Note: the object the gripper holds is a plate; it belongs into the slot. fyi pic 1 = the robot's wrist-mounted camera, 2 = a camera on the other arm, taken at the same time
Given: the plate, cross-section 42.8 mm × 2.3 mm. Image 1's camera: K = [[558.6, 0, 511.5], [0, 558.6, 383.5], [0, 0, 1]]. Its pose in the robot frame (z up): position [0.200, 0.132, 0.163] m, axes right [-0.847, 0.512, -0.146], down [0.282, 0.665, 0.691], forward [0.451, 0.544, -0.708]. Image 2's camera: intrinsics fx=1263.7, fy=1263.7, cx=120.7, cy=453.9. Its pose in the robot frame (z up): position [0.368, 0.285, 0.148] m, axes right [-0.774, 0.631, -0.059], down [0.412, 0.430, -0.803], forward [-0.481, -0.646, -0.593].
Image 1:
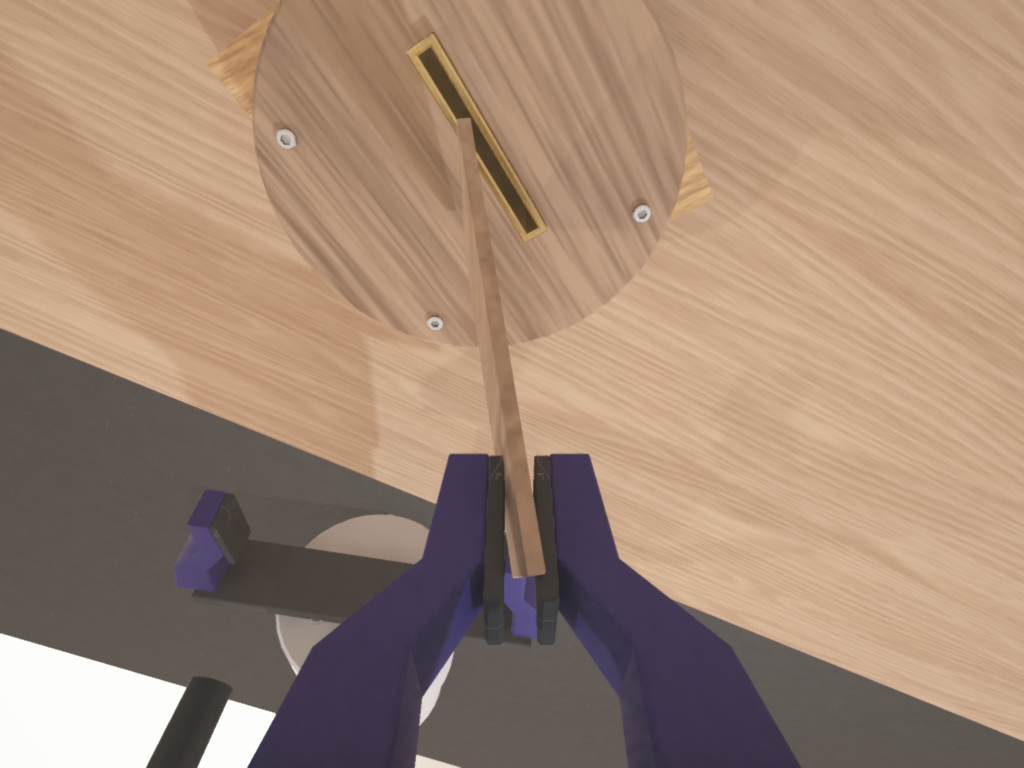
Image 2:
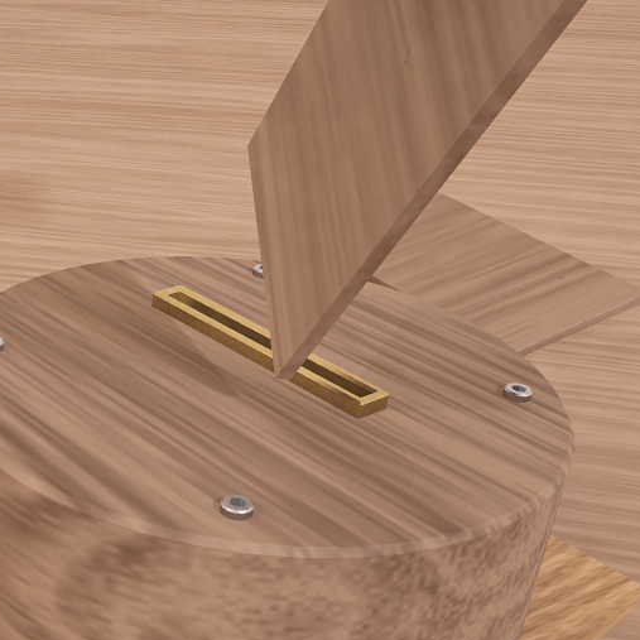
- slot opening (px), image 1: (483, 150)
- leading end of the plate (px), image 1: (467, 200)
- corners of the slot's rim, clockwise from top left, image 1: (417, 56), (430, 47), (538, 228), (526, 235)
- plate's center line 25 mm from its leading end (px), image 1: (484, 309)
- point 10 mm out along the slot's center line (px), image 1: (481, 165)
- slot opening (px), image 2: (263, 338)
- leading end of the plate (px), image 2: (267, 257)
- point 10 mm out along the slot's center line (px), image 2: (271, 280)
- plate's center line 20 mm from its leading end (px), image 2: (323, 170)
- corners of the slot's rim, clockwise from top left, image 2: (166, 292), (180, 289), (374, 390), (360, 395)
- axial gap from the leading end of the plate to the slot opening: 15.6 mm
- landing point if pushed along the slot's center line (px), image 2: (253, 352)
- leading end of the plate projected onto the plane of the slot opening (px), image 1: (471, 173)

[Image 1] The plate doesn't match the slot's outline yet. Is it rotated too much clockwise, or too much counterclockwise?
It's rotated too much clockwise.

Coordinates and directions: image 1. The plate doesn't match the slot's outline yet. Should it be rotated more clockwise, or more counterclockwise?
It should be rotated more counterclockwise.

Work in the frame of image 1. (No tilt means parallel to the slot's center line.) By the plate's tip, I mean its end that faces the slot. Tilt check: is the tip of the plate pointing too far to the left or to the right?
left

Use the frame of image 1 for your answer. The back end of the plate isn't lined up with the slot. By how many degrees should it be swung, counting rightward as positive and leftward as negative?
-14.3°

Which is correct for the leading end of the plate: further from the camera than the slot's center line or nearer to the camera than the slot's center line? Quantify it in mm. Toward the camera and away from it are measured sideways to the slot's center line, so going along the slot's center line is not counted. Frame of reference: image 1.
further, 5.4 mm

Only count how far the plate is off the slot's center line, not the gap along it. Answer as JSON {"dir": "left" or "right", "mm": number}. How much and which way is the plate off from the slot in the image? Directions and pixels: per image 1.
{"dir": "left", "mm": 1.8}

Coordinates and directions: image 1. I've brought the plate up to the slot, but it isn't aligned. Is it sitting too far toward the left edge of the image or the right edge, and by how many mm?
The left edge, 1.8 mm

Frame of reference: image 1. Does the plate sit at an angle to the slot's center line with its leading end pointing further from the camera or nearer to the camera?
nearer

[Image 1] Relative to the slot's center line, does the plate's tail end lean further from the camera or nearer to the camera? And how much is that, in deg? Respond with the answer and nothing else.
further, 29.8°

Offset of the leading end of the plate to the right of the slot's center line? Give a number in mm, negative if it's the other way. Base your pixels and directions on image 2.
-1.2

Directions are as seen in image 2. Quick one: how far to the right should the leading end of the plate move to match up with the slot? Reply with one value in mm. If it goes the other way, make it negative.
1.2
